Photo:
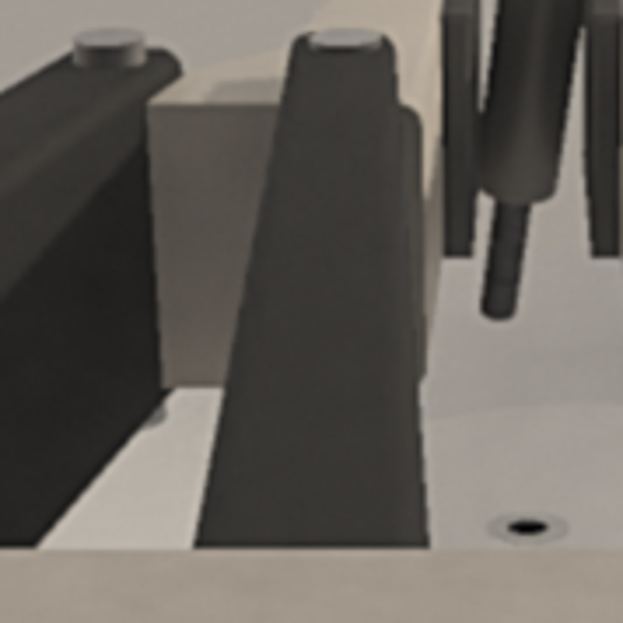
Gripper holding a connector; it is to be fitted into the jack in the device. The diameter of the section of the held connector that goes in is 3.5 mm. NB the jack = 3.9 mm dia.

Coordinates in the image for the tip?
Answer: (497,314)
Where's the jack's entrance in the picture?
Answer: (527,528)
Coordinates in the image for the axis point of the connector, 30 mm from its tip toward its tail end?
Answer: (538,20)
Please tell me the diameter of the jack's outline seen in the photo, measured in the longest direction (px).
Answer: 41 px
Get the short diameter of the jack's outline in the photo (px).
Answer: 16 px
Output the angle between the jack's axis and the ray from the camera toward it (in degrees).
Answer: 68°
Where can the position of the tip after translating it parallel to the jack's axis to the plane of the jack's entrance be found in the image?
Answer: (497,528)
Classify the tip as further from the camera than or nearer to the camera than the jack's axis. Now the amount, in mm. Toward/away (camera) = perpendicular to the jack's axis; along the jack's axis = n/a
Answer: 0 mm
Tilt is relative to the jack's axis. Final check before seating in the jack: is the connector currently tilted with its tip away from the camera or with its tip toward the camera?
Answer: It is tilted with its tip 19° away from the camera.
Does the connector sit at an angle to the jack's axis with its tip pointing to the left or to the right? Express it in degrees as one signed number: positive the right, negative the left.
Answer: -7
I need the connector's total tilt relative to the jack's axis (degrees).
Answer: 20°
